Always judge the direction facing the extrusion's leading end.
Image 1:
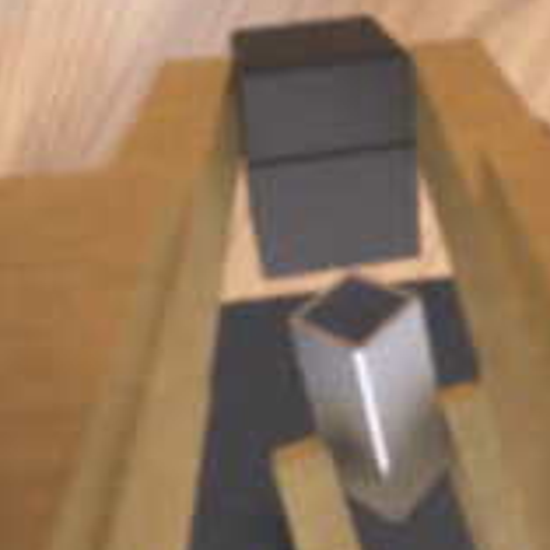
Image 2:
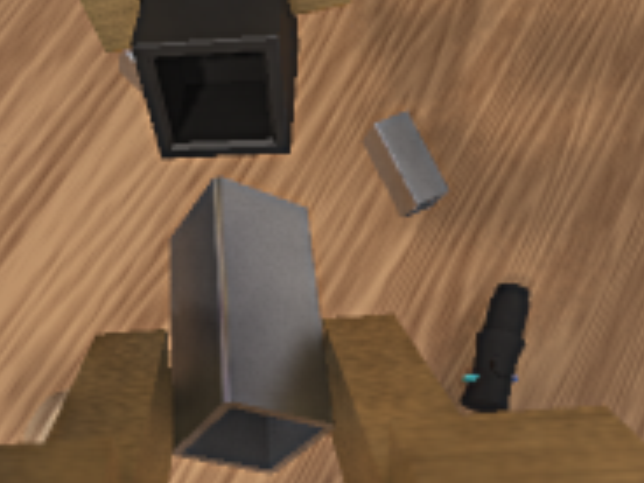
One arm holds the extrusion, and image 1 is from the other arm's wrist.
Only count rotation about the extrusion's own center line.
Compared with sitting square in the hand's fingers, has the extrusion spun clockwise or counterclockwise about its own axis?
counterclockwise
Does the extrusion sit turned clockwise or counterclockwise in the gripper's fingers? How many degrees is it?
32 deg counterclockwise
